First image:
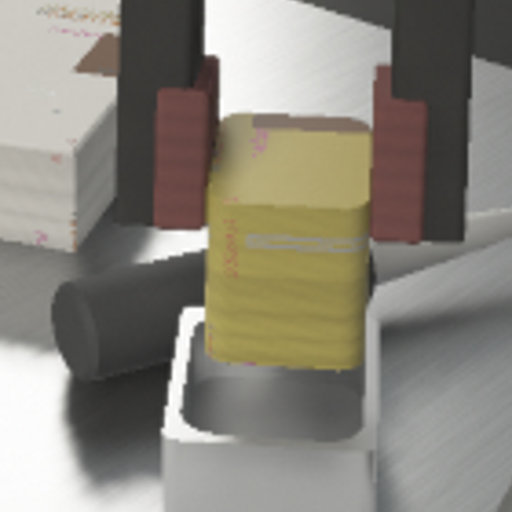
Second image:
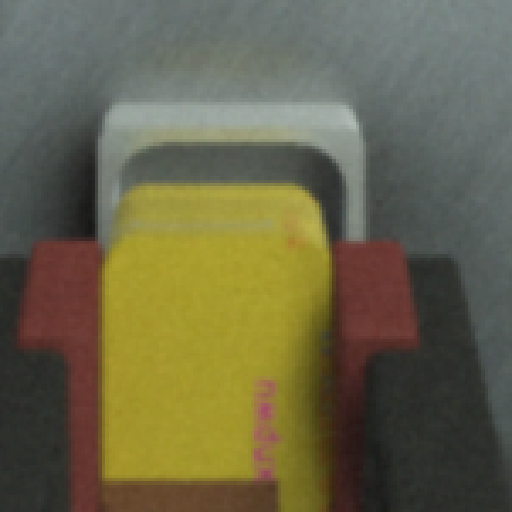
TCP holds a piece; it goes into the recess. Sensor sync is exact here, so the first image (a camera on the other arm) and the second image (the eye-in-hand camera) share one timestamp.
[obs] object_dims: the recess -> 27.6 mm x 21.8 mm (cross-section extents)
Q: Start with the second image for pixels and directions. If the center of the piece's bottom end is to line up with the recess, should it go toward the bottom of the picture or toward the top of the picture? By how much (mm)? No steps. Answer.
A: 0.7 mm up
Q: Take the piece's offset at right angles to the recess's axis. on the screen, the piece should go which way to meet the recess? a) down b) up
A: b
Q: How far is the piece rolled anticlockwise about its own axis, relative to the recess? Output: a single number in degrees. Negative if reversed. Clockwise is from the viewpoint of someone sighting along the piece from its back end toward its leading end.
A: 0.0
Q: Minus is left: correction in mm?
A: 1.3 mm
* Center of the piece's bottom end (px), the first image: (287, 314)
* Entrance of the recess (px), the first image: (275, 375)
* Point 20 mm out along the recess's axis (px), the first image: (278, 229)
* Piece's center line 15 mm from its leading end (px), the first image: (290, 203)
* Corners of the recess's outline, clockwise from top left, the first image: (194, 312), (366, 323), (363, 445), (176, 432)
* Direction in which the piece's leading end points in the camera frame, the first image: [0.01, 0.95, 0.32]
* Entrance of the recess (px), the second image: (230, 290)
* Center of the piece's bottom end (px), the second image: (217, 319)
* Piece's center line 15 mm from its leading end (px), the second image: (217, 366)
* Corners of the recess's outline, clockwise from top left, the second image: (114, 143), (347, 143), (347, 437), (114, 437)
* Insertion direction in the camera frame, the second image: [0.00, -0.01, 1.00]
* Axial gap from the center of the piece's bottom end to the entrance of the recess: 8.1 mm
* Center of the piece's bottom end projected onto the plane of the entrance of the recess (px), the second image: (216, 298)
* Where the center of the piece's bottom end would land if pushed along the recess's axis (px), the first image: (286, 373)
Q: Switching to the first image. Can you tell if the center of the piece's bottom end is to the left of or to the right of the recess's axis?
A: Right
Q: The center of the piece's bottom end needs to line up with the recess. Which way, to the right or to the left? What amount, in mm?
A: 1.3 mm left
